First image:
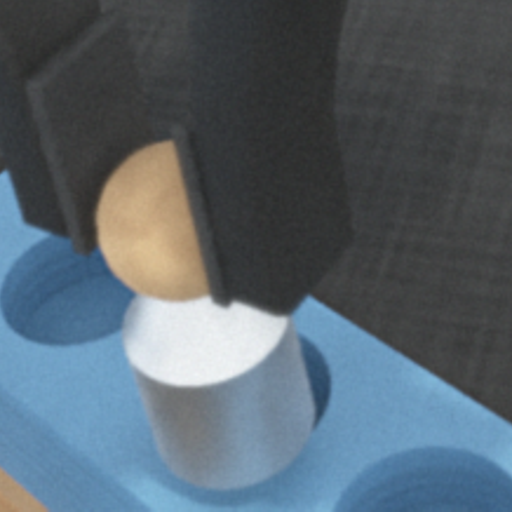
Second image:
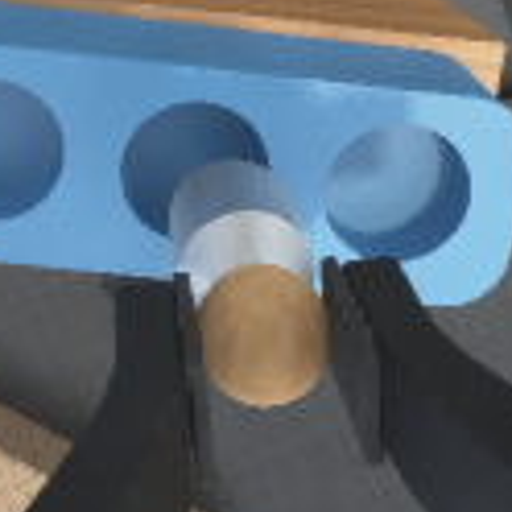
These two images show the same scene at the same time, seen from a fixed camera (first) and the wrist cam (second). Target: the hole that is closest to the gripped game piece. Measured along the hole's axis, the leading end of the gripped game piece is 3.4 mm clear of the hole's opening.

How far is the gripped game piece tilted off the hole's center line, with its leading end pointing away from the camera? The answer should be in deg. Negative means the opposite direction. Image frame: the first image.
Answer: +1
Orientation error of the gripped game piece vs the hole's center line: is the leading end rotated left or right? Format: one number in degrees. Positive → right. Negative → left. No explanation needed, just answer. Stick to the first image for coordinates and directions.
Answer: 0
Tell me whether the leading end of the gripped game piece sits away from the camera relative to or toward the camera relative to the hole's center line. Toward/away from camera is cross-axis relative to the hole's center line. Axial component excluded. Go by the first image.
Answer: toward
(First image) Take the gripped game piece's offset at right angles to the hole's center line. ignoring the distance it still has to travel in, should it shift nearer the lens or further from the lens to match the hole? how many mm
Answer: further from the lens, 7.4 mm
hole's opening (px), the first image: (239, 393)
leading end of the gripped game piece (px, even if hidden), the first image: (235, 424)
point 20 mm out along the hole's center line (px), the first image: (207, 275)
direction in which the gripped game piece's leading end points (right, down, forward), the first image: [0.16, 0.81, 0.57]
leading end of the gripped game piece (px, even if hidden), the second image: (230, 216)
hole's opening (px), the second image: (194, 172)
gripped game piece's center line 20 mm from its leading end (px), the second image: (248, 282)
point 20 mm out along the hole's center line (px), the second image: (207, 230)
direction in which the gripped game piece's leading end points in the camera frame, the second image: [-0.03, -0.24, 0.97]
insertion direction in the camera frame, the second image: [-0.02, -0.23, 0.97]
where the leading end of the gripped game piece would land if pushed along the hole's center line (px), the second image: (228, 207)
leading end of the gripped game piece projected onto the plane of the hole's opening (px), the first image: (241, 443)
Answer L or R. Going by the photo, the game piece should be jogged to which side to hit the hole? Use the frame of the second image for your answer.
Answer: L
